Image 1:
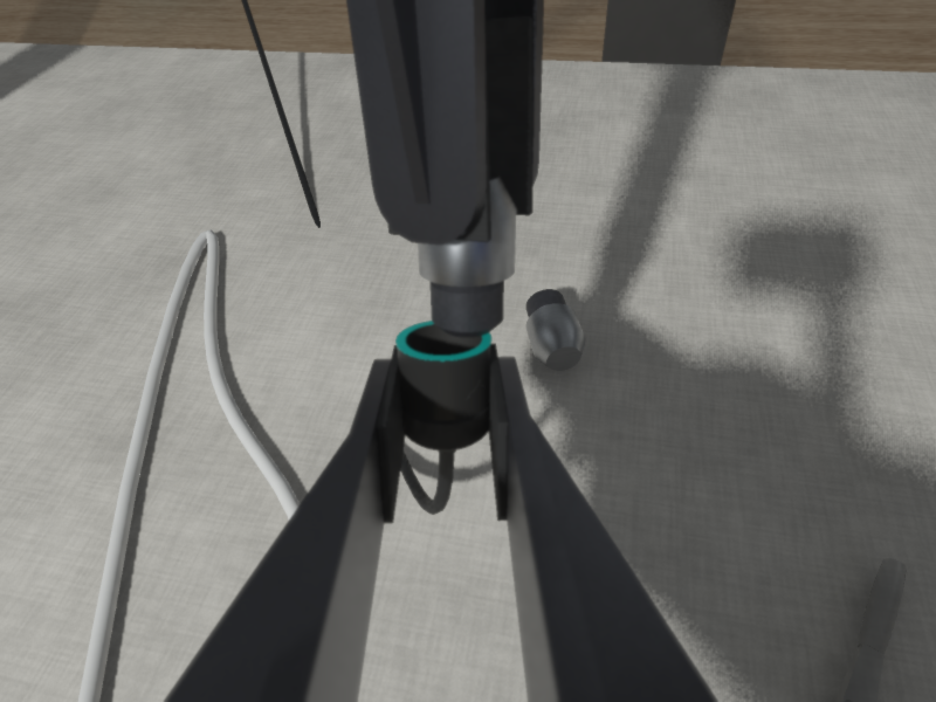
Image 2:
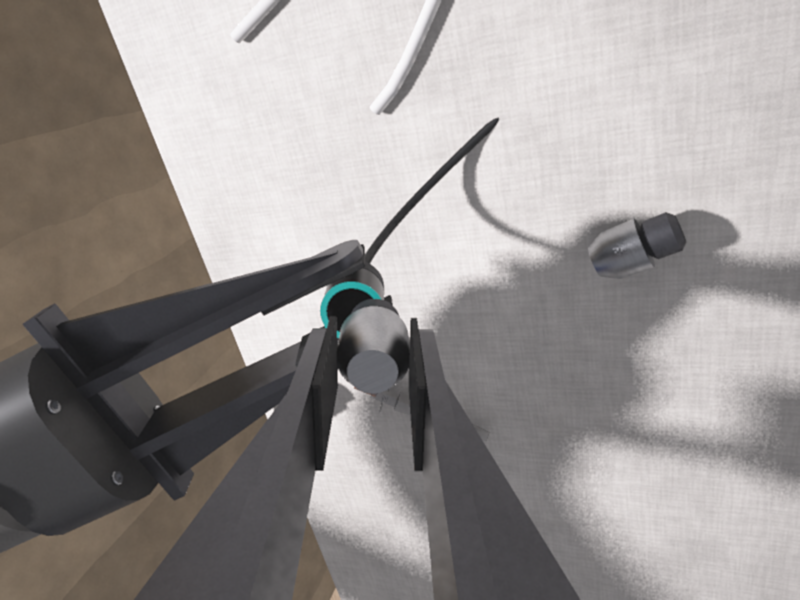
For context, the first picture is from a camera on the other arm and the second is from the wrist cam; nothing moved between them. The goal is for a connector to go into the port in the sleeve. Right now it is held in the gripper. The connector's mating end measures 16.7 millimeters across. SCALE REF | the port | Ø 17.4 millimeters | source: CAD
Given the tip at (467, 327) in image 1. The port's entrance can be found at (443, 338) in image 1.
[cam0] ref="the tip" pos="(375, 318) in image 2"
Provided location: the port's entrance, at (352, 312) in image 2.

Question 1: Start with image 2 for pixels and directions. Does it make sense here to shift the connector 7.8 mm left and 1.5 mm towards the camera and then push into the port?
Yes. It's already straight, so go ahead.
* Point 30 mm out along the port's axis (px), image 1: (439, 205)
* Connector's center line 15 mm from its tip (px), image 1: (466, 265)
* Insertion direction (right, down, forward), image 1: [0.01, 0.90, 0.44]
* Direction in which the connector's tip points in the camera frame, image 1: [0.01, 0.90, 0.44]
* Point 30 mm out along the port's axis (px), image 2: (345, 356)
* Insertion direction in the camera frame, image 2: [-0.02, -0.40, 0.92]
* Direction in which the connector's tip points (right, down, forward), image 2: [-0.02, -0.40, 0.92]
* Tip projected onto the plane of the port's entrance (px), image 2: (375, 318)
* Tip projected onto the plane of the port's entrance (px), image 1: (467, 327)
